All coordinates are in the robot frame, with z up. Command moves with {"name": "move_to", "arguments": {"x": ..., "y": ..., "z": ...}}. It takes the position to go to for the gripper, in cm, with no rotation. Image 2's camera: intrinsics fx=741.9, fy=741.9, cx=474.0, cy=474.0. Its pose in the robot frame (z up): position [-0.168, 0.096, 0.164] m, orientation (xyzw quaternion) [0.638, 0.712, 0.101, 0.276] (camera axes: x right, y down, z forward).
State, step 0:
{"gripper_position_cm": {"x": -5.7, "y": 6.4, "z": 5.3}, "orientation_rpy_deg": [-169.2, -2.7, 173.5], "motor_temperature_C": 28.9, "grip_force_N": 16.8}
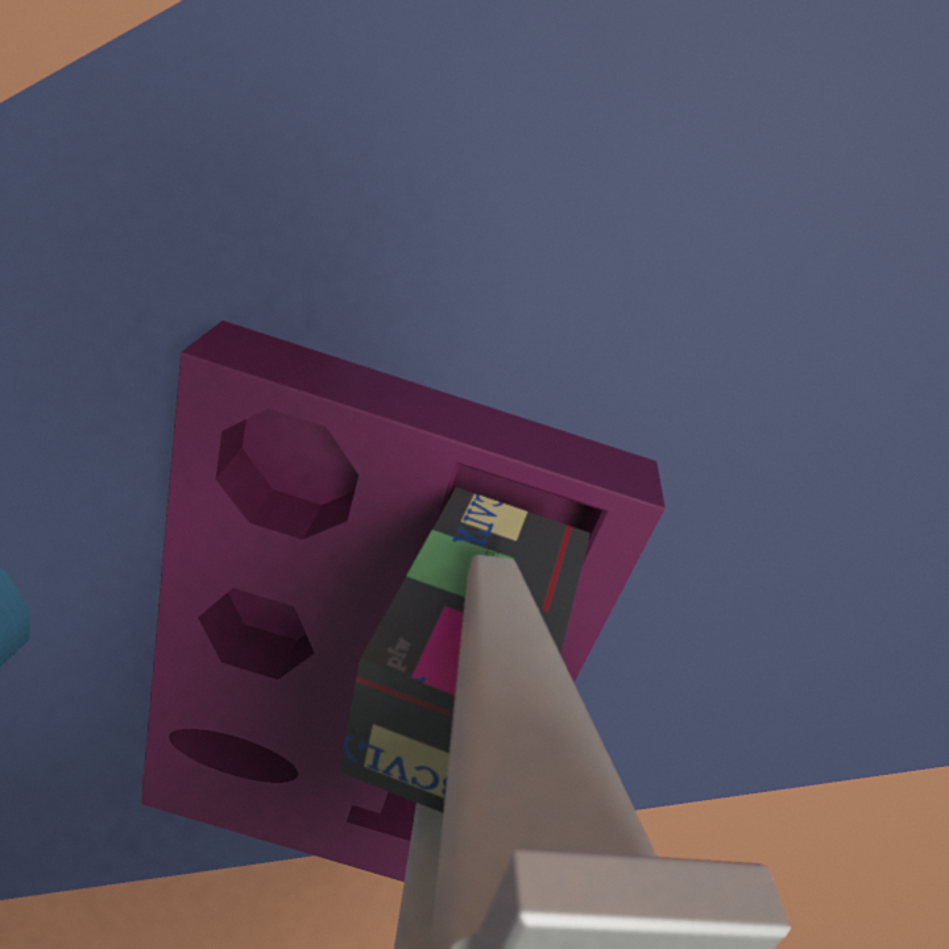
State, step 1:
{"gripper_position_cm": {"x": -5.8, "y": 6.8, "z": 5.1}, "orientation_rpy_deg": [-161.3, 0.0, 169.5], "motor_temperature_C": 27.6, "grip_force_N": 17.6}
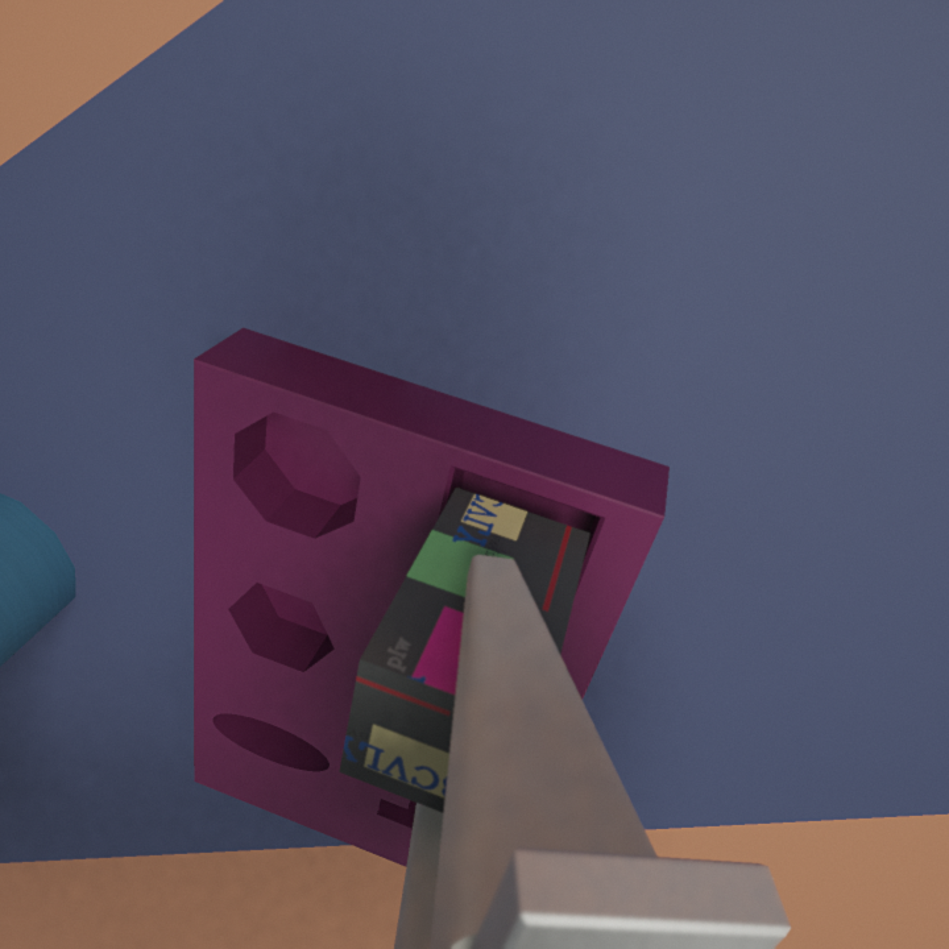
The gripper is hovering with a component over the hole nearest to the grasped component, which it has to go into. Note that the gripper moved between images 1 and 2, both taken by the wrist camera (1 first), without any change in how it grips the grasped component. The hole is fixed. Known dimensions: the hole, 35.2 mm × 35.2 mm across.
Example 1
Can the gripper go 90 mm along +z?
{"name": "move_to", "arguments": {"x": -5.8, "y": 6.8, "z": 14.1}}
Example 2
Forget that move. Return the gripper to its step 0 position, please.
{"name": "move_to", "arguments": {"x": -5.7, "y": 6.4, "z": 5.3}}
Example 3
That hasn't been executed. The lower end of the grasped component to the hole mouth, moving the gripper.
{"name": "move_to", "arguments": {"x": -5.9, "y": 6.8, "z": 4.9}}
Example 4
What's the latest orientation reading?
[-161.3, 0.0, 169.5]
